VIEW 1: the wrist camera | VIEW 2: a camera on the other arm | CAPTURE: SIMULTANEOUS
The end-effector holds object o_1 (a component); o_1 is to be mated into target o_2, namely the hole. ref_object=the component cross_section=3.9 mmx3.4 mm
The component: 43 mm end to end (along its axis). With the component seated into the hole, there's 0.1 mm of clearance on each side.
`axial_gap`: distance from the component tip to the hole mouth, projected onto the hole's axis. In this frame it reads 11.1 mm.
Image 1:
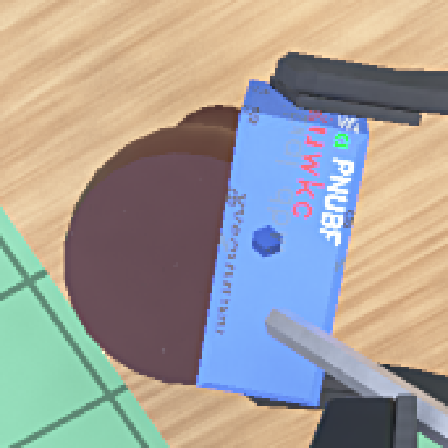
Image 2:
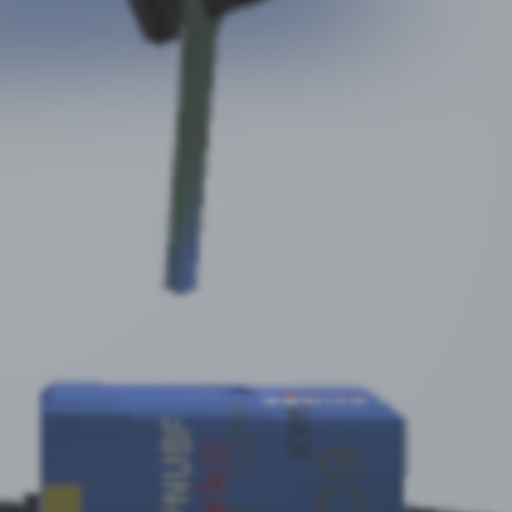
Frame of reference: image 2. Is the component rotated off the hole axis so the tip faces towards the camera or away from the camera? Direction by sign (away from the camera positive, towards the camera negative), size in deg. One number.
34

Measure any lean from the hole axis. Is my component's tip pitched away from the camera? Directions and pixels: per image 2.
Yes.

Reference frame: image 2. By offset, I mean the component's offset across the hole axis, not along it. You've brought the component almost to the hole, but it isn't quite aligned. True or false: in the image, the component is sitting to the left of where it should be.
True

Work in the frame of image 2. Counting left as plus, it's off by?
6.3 mm

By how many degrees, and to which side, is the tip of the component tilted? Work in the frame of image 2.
4° to the left

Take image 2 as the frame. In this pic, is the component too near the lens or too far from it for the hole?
Too near

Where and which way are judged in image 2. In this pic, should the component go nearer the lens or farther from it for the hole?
Farther
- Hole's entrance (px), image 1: [266, 241]
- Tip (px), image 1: [276, 320]
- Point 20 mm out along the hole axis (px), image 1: [261, 283]
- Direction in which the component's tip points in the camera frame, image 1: [-0.59, -0.40, 0.70]
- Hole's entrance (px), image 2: [239, 390]
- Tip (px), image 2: [179, 285]
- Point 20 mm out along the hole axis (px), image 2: [240, 199]
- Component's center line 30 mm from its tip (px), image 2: [199, 34]
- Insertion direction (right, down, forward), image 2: [-0.01, 1.00, -0.03]
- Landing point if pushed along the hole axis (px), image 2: [178, 392]
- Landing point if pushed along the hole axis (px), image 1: [278, 295]

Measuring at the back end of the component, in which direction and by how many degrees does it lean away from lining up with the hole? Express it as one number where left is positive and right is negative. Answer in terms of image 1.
-33°

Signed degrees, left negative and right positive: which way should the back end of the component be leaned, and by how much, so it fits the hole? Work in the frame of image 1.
-33°
